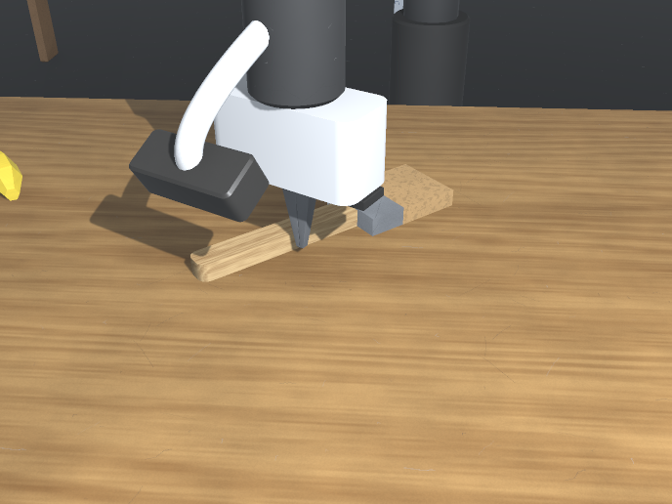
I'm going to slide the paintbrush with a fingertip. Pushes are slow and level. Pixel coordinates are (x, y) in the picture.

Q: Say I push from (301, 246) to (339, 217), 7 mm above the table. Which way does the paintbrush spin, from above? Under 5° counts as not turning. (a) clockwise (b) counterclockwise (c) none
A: a
